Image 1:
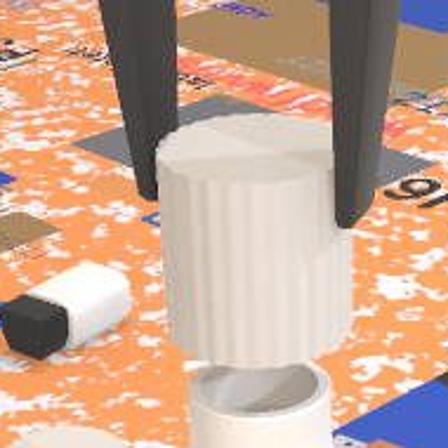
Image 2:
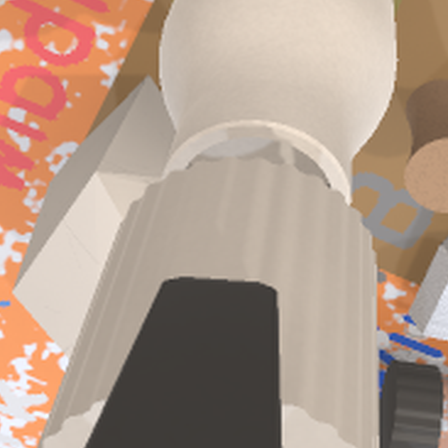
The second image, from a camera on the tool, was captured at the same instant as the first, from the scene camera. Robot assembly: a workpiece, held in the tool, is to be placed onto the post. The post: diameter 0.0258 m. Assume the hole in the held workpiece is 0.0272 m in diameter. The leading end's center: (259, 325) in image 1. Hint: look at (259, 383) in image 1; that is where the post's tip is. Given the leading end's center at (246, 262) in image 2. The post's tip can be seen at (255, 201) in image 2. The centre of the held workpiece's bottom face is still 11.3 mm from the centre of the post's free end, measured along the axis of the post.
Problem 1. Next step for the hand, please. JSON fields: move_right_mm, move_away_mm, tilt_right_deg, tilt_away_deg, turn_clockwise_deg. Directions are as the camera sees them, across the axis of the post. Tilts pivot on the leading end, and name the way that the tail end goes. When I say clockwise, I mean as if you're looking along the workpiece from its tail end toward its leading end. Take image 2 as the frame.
{"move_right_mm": -0.2, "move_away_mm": -0.3, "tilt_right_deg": 0, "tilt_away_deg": 0, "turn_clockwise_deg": 0}

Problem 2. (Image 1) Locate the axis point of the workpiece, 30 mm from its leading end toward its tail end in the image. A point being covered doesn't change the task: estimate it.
(254, 158)

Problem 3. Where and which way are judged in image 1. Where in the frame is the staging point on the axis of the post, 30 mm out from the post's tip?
(254, 224)

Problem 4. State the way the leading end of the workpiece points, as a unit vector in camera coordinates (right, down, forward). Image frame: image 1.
[0.04, 0.82, 0.58]

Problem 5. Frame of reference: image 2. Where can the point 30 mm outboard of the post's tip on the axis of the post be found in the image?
(224, 384)

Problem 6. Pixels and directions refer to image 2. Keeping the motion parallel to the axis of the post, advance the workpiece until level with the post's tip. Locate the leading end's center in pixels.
(256, 203)

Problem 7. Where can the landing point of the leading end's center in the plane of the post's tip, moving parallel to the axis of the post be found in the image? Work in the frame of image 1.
(261, 383)
